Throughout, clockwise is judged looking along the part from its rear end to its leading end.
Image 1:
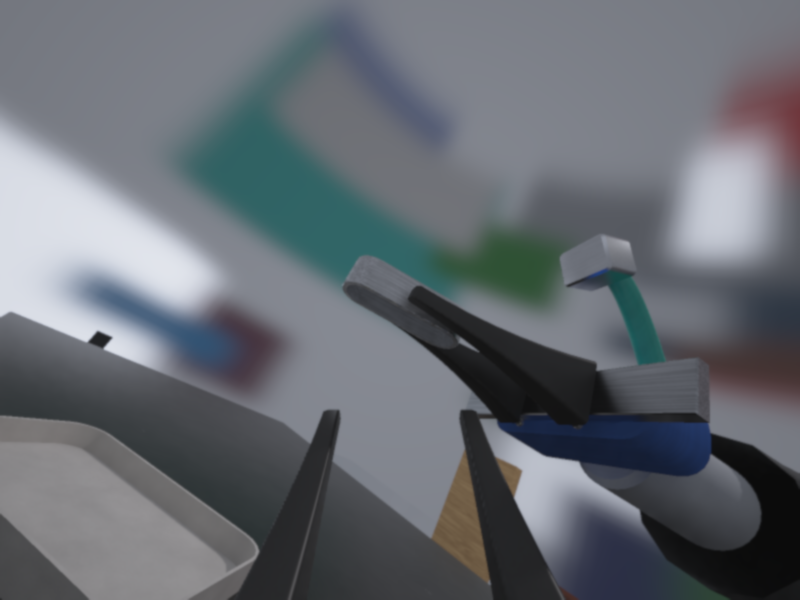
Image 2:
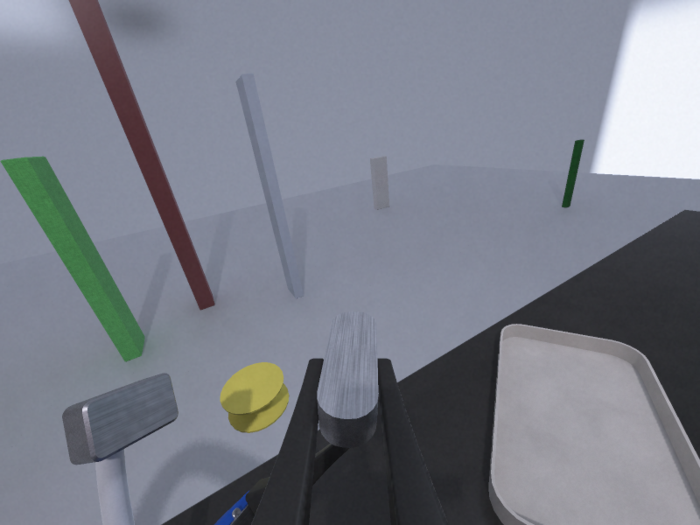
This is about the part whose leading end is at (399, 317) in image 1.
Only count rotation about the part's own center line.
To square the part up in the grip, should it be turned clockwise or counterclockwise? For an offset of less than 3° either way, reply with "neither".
Counterclockwise
